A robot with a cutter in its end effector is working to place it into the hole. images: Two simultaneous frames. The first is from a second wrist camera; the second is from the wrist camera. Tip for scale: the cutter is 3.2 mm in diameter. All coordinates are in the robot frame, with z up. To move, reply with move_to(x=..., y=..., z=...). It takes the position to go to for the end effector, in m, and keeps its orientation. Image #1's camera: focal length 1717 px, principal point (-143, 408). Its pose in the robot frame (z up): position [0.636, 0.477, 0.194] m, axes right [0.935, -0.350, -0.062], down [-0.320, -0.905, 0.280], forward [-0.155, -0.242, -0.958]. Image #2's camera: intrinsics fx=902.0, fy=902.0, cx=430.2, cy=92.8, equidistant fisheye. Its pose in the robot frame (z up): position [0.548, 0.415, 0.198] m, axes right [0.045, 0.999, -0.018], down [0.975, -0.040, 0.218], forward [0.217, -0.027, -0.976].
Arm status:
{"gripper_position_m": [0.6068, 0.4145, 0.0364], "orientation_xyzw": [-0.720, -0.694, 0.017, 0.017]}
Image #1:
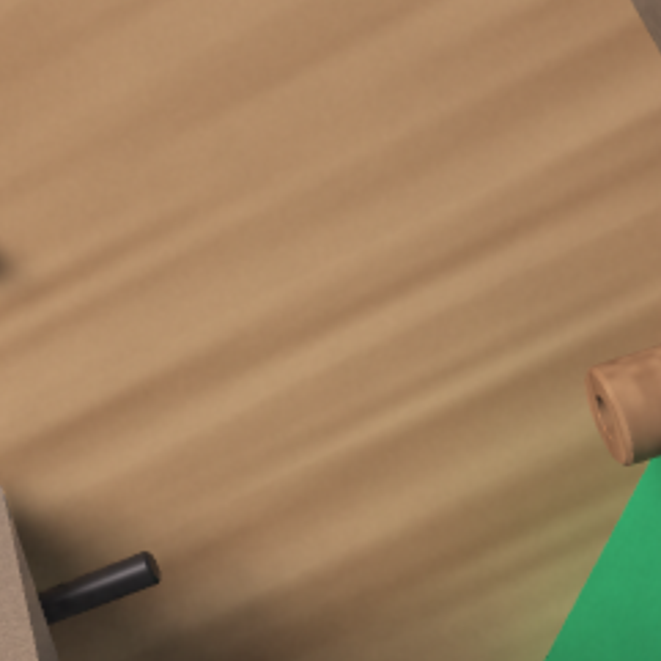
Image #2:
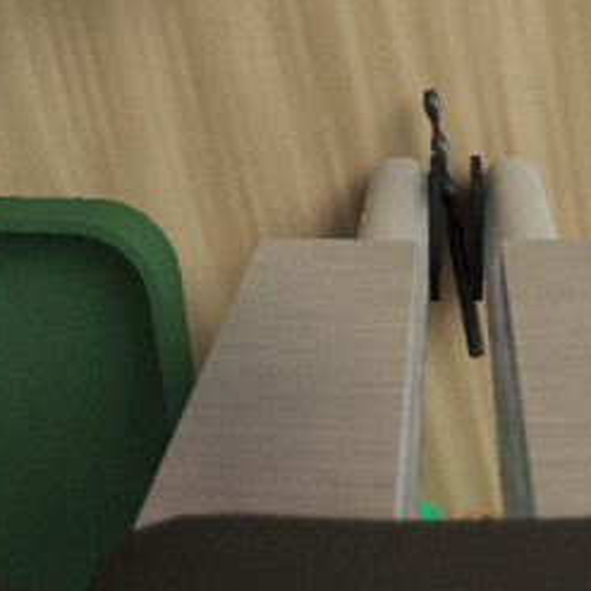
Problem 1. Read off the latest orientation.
[-0.720, -0.694, 0.017, 0.017]
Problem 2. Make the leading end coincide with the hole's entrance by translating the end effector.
move_to(x=0.6474, y=0.4148, z=0.0360)
